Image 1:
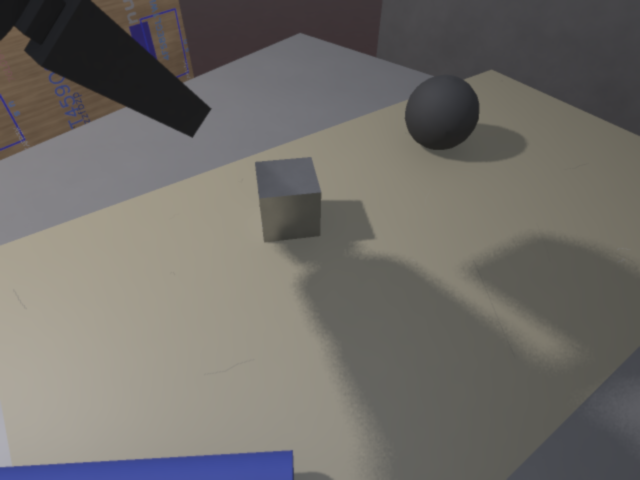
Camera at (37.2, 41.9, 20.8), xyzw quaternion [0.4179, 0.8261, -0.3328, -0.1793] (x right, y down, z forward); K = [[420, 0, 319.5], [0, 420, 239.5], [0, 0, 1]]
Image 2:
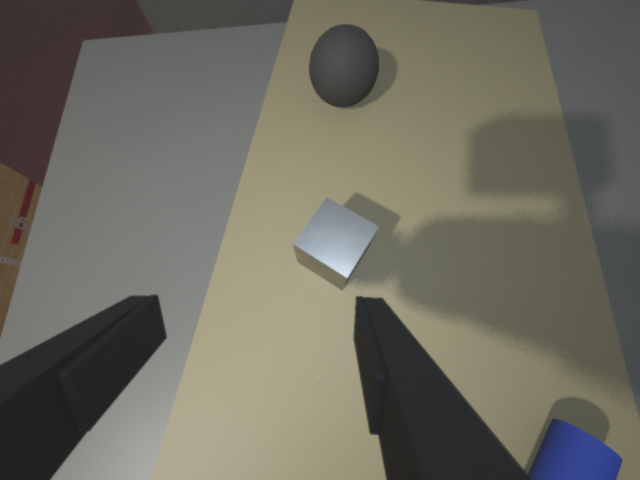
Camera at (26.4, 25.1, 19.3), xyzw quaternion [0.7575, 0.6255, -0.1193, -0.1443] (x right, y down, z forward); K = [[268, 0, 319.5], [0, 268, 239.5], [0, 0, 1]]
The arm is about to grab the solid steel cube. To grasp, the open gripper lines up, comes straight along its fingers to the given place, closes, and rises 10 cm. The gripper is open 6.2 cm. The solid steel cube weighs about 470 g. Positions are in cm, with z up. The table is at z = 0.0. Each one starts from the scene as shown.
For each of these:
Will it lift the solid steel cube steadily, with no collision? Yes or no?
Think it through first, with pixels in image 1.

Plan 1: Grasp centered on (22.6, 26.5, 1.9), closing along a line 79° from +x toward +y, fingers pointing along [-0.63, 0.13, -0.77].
Open fingertips: (230, 191) and (286, 238)
Their height above the table: 1.9 cm
Way in: clear.
The fingers overlap it by 1.3 cm from their tips.
They meet a corner or a slope.
That's too steep for friction to hold.
Answer: No

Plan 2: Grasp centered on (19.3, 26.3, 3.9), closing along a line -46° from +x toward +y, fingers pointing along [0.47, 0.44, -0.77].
Open fingertips: (238, 167) and (329, 161)
Their height above the table: 3.9 cm
Way in: clear.
The fingers overlap it by 0.4 cm from their tips.
Width at the pads: 3.8 cm
Once gripped, the pads press on it head-on.
Weight: about 470 g
Center of mass: (287, 199)
The pads can hold that.
Answer: Yes

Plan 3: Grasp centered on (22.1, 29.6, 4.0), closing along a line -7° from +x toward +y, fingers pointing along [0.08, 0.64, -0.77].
Open fingertips: (258, 229) and (330, 181)
Their height above the table: 4.0 cm
Way in: clear.
The fingers overlap it by 0.6 cm from their tips.
They meet a corner or a slope.
That's too steep for friction to hold.
Answer: No
